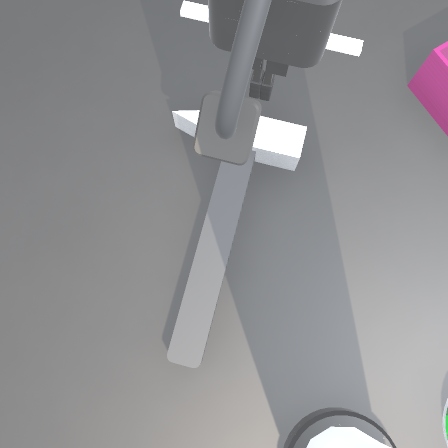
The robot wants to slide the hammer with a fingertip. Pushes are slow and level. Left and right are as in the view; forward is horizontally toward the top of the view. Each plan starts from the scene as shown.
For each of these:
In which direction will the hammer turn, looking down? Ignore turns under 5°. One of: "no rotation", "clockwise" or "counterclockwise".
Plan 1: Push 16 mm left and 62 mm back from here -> no rotation
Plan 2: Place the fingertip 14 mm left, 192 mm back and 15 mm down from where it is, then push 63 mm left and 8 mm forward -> clockwise
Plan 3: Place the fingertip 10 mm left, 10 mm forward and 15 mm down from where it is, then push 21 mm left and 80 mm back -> counterclockwise
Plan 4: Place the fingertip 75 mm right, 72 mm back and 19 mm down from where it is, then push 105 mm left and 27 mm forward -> no rotation
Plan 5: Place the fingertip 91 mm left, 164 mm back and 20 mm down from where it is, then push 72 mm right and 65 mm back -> counterclockwise
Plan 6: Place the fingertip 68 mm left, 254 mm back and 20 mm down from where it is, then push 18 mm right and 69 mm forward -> no rotation
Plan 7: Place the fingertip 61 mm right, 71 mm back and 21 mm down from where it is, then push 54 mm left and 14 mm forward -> no rotation
